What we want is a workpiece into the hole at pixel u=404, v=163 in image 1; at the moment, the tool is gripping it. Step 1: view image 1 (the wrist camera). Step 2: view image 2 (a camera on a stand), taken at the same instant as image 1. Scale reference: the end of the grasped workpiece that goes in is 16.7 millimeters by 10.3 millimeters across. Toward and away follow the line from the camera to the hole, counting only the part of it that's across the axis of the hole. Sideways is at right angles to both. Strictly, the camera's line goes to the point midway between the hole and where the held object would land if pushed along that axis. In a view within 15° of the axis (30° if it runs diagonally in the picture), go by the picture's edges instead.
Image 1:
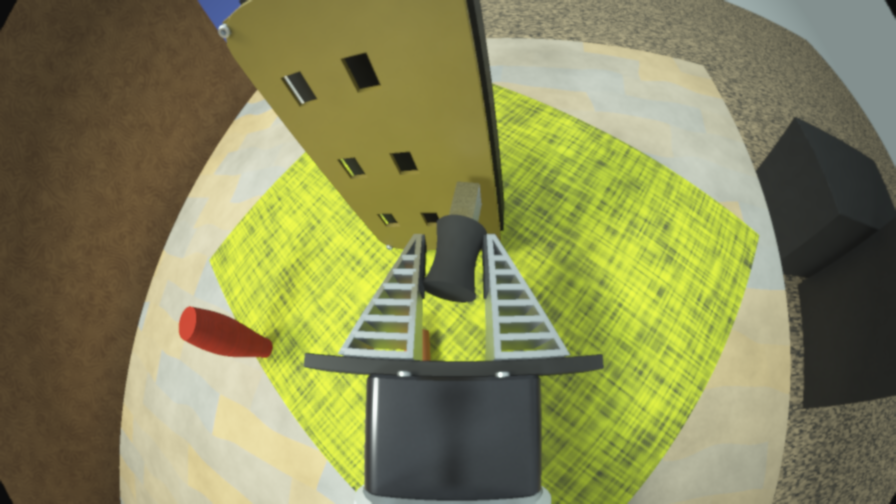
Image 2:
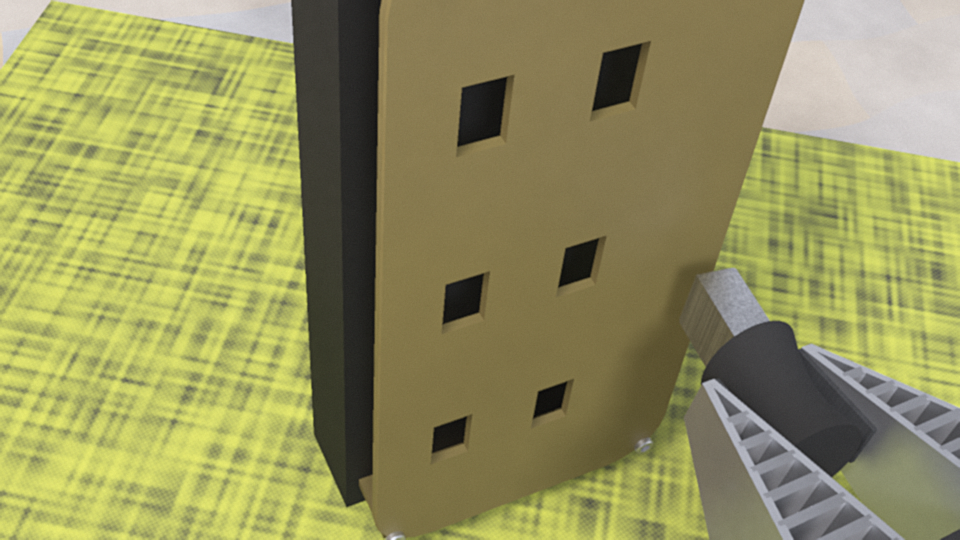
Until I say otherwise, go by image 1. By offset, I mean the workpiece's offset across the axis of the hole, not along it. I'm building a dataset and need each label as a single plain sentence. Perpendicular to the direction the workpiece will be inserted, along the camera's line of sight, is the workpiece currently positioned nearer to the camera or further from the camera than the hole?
It is positioned further from the camera.
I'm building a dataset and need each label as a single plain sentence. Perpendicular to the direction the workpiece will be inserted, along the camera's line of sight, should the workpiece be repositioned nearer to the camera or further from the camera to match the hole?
It should be repositioned nearer to the camera.
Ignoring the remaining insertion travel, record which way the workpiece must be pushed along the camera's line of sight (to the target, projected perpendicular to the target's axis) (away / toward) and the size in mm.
Toward, 1.5 mm
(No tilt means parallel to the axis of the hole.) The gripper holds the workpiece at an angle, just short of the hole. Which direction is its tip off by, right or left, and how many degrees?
Right, 5 degrees
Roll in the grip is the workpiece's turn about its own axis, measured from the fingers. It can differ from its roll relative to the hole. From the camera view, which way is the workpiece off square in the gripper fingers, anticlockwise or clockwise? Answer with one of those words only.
anticlockwise
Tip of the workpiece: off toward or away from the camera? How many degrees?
Toward, 2°
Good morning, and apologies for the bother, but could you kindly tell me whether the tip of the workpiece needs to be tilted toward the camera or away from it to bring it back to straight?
Away
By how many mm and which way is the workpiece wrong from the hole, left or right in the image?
32.8 mm right
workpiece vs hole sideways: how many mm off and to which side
32.8 mm, right
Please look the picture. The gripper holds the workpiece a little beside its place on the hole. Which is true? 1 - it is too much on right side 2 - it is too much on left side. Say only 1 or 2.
1
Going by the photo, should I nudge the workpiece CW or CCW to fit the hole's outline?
Nudge it 3° CCW.
